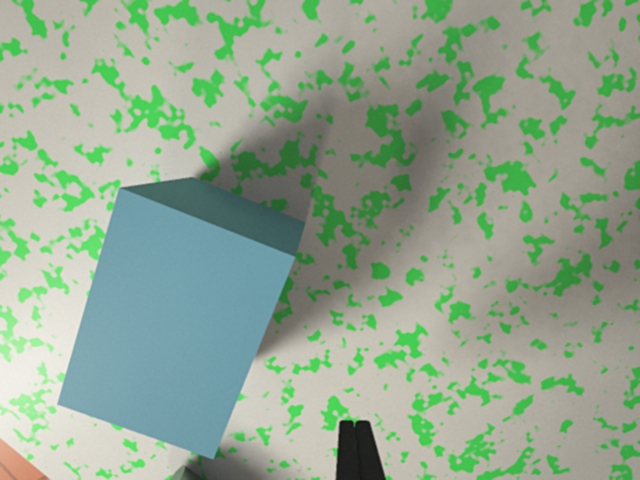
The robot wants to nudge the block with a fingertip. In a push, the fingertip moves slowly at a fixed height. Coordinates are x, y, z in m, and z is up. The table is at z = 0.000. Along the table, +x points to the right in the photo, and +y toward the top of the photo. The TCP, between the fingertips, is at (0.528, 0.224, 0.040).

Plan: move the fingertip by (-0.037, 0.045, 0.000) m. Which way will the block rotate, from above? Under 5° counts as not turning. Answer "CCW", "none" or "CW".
CCW

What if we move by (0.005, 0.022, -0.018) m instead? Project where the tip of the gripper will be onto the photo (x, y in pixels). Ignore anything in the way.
(366, 361)

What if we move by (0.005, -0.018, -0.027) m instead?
(360, 440)
